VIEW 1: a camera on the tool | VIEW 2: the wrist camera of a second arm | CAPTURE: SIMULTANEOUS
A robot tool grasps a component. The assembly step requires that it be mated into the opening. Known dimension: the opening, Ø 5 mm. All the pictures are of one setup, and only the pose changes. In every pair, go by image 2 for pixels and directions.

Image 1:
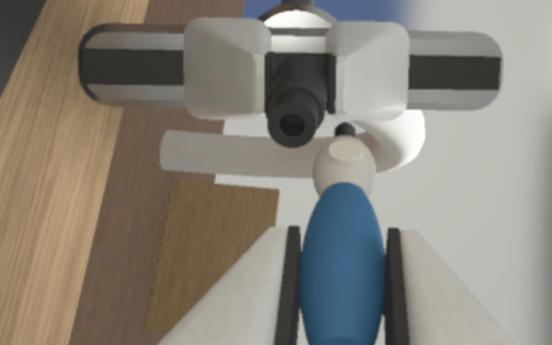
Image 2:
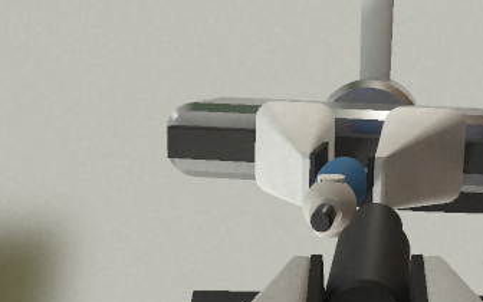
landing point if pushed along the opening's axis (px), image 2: [320, 223]

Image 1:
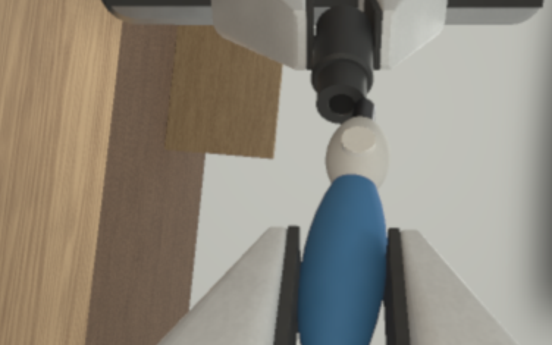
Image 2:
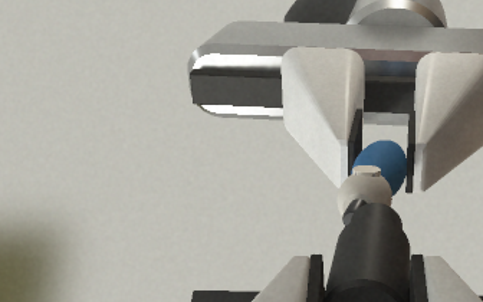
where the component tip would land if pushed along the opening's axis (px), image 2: [352, 222]

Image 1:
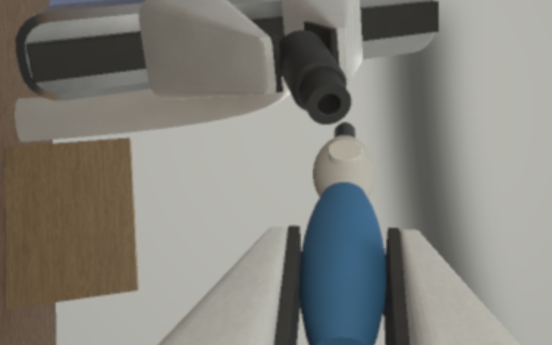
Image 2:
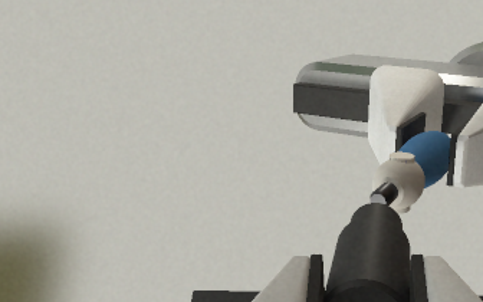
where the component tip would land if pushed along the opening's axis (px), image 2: [374, 226]
